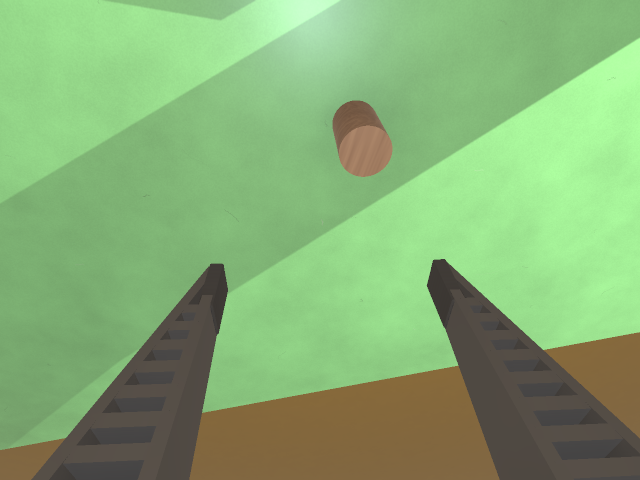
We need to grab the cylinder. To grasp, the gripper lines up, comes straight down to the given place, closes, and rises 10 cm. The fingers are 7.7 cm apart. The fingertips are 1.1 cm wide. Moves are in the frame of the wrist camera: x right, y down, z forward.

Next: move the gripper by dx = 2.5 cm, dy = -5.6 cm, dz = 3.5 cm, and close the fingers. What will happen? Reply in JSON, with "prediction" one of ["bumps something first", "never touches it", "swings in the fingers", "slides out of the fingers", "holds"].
{"prediction": "holds"}

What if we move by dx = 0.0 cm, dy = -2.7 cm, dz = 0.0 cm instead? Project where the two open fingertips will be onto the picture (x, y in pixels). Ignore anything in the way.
[226, 204] and [429, 202]

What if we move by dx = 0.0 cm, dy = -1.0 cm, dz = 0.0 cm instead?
[227, 250] and [430, 246]

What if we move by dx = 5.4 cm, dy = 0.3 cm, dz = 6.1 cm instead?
[355, 271] and [495, 268]

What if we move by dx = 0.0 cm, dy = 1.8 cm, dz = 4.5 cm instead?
[249, 304] and [403, 300]

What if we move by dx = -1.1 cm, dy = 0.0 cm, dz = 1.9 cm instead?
[212, 272] and [392, 268]

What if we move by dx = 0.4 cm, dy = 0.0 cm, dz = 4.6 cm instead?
[257, 267] and [409, 264]

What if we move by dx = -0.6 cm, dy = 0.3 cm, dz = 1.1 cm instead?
[217, 281] and [407, 277]

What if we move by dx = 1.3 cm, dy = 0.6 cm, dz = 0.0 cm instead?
[260, 293] and [462, 288]
